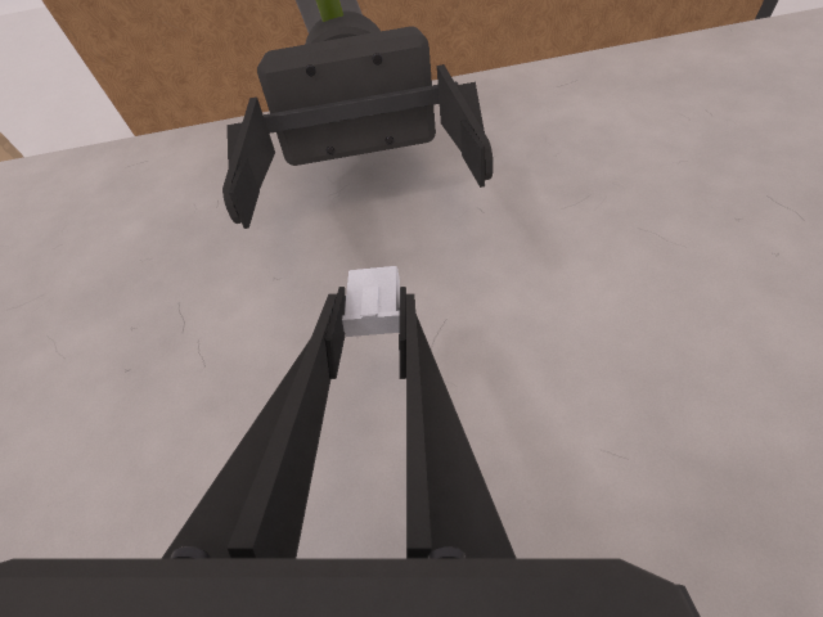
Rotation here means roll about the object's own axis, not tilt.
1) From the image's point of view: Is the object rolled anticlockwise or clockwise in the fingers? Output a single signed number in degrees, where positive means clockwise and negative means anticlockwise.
-7
